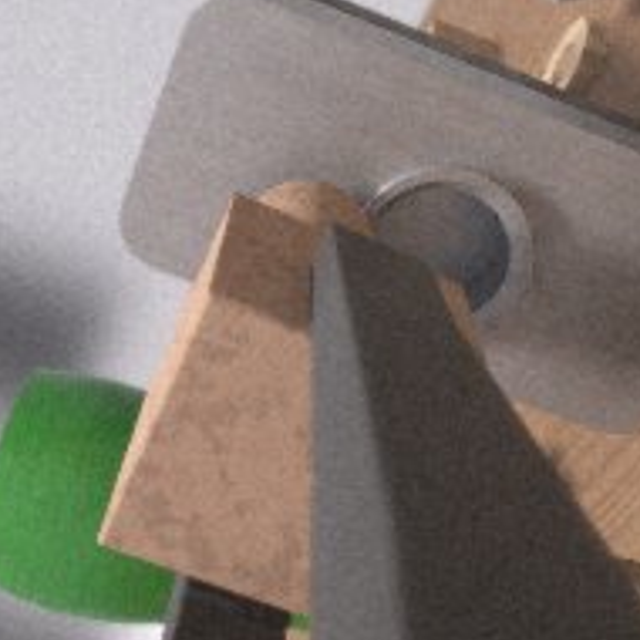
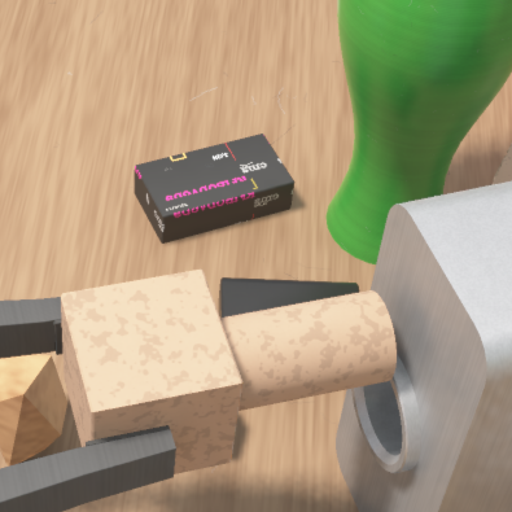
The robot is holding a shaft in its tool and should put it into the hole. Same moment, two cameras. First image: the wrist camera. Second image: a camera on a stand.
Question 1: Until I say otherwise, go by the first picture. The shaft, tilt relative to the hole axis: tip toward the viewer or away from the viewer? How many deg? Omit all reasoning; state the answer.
Toward, 2 degrees
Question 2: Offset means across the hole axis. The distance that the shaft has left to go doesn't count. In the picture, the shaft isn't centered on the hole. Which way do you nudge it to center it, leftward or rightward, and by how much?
Rightward, 24 mm
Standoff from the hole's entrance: 2 mm
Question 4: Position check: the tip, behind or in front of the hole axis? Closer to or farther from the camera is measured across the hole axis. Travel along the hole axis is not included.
In front
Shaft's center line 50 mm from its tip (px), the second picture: (186, 372)
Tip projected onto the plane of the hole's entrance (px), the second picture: (384, 334)
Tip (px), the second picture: (378, 335)
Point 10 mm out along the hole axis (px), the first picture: (448, 278)
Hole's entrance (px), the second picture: (376, 408)
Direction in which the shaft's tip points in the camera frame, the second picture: [0.96, -0.18, 0.21]
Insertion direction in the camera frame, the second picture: [0.95, -0.21, 0.24]
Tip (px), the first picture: (306, 240)
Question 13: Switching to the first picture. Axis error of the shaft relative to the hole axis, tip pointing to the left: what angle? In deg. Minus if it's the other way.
-1
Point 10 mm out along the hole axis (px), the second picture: (342, 416)
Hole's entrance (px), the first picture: (441, 260)
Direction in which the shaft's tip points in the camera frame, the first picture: [-0.01, -0.34, 0.94]
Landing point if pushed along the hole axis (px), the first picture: (306, 237)
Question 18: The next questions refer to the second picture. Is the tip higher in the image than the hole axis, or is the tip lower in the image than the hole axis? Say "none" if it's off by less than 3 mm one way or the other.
Higher
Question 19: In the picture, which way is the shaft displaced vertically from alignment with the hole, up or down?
Up
